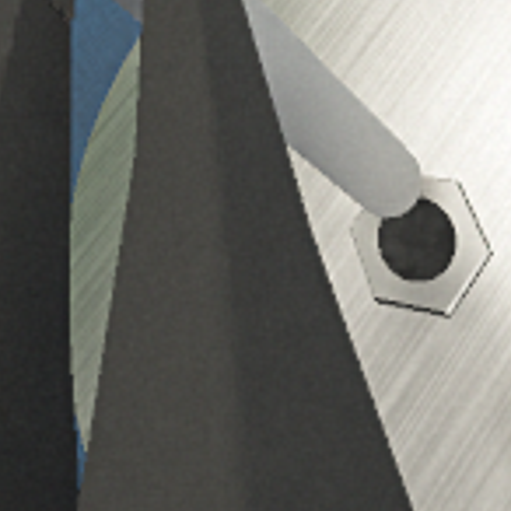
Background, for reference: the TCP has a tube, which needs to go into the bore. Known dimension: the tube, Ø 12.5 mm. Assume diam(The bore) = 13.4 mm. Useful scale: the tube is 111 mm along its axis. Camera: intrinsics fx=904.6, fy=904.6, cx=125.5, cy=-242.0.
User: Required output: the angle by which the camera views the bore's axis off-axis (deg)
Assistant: 26°

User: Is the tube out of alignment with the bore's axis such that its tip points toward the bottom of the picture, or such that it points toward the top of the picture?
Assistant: Up

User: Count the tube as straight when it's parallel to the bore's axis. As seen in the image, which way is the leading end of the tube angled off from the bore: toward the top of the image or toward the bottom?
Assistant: top

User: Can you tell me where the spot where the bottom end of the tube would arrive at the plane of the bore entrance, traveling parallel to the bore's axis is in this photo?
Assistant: (399, 193)

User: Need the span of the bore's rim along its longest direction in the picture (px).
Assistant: 86 px

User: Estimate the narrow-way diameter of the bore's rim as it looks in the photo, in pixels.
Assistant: 78 px

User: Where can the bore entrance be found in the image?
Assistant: (416, 238)

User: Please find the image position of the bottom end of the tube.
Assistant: (385, 178)

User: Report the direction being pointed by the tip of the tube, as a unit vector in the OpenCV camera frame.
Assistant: [0.53, 0.61, 0.59]

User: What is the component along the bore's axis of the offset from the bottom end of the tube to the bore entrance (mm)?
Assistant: 6 mm

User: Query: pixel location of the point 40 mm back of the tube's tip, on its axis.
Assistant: (286, 87)

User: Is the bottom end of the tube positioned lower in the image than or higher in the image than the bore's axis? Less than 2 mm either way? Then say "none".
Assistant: Higher

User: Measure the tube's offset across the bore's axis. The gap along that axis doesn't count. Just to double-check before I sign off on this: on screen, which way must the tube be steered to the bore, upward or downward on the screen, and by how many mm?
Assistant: Downward, 8 mm
